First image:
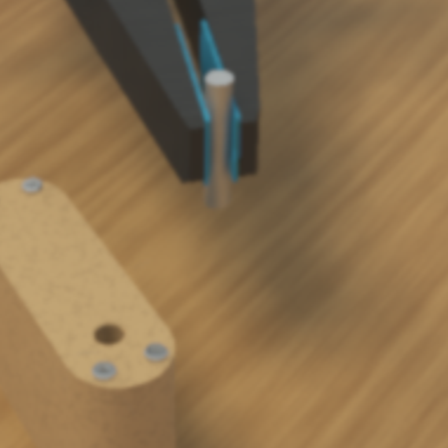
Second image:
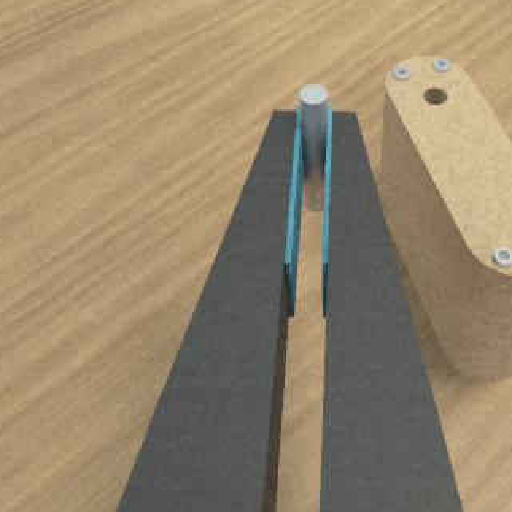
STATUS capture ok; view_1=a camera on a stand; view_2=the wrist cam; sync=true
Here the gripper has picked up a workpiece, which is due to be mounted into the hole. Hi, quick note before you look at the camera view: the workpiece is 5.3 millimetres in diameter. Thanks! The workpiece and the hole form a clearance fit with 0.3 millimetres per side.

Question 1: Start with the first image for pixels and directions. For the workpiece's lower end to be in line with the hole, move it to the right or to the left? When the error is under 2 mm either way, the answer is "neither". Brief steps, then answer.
Leading end at (216,201), hole at (109,333)
Gap along the axis ≈ 1.2 mm
Pushed straight in, it lands at (216,205)
Its miss has a component of 108.4 px to the right
Scale that way ≈ 4.99 px/mm
Offset = 108.4 / 4.99 = 21.7 mm
Final answer: Left

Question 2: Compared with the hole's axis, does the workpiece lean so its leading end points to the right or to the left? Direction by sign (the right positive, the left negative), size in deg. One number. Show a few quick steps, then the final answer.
Leading end at (216,201)
30 mm back along its center line: (219,82)
If it were straight, that would be at (219,82)
The difference has a component of 0.0 px to the left
At about 5.16 px/mm, that's 0.0 / 5.16 = 0.0 mm
Its top leans asin(0.0 / 30) = 0° that way
Final answer: 0

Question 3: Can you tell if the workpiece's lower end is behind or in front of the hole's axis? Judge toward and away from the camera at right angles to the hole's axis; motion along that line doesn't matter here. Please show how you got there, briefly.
The first image: leading end at (216,201), hole at (109,333)
The second image: leading end at (316,201), hole at (435,95)
Let g be the gap along the axis, d the offset away from the first image's camera, and s the offset to the right in the first image
s ≈ 21.7 mm
In the first image it looks 26.9 mm out along the axis: 0.72 g + 0.69 d - 0.04 s = 26.9
In the second image it looks -25.3 mm out along the axis: 0.74 g - 0.67 d = -25.3
Solving: g = 1.2 mm, d = 39.0 mm
Final answer: Behind
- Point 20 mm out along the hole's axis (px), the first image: (105,255)
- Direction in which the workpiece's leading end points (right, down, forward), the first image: [0.10, 0.74, 0.66]
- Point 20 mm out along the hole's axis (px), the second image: (443,30)
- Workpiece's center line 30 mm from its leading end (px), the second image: (313,98)
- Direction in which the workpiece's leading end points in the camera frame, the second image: [-0.01, 0.70, 0.71]
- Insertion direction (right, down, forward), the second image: [-0.01, 0.70, 0.71]
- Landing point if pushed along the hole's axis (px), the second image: (316,205)

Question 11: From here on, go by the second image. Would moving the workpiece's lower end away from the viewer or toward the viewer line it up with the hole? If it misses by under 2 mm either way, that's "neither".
Away

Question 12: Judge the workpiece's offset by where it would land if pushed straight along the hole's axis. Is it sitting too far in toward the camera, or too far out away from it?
Too far in toward the camera
